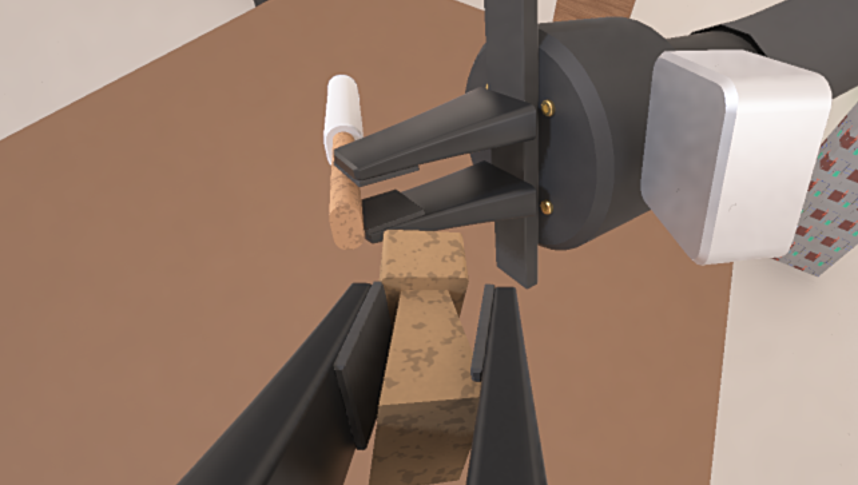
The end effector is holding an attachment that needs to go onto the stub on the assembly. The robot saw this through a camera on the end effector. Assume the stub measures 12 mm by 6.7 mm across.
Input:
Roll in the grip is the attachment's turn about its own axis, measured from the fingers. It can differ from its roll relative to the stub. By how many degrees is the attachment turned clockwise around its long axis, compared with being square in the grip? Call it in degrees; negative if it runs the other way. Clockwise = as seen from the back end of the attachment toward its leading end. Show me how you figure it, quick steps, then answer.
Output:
Across its leading end, its midline runs from (380, 266) to (454, 268)
Square in the fingers, that would run from (380, 273) to (455, 262)
So it's rolled about 14° clockwise
=> 14
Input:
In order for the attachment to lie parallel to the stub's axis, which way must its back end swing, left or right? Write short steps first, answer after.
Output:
Leading end at (418, 267)
30 mm back along its center line: (423, 426)
If it were straight, that would be at (449, 392)
The difference has a component of 28.6 px left
At about 7.78 px/mm, that's 28.6 / 7.78 = 3.7 mm
Its back end leans asin(3.7 / 30) = 7° that way, so its leading end points right
=> Right
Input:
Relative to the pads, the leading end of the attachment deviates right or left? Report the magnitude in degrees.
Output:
Left, 14°
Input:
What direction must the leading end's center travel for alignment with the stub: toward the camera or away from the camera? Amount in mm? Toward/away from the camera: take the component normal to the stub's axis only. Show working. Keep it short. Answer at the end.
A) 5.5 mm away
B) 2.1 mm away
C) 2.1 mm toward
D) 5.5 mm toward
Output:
Leading end at (418, 267), stub at (347, 228)
Gap along the axis ≈ 29.1 mm
Pushed straight on, it lands at (401, 200)
Its miss has a component of 20.5 px toward the camera
Scale that way ≈ 3.74 px/mm
Offset = 20.5 / 3.74 = 5.5 mm
=> A
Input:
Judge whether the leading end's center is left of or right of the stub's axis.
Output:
Right
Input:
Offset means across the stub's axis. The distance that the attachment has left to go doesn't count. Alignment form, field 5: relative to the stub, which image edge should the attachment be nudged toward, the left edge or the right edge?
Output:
Left edge
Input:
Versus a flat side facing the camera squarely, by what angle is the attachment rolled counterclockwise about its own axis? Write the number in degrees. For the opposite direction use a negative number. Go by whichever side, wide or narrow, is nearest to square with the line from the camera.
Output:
-8
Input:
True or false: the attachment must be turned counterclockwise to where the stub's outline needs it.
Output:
True
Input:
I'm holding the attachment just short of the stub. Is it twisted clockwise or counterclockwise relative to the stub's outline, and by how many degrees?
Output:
Clockwise, 12 degrees.
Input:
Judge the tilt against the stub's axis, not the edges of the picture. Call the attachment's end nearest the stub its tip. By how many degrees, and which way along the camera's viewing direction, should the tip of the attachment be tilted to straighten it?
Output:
12° away from the camera
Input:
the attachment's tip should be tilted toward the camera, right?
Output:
no
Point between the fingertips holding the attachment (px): (439, 322)
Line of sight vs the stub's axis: 29°
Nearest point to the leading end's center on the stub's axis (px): (348, 305)
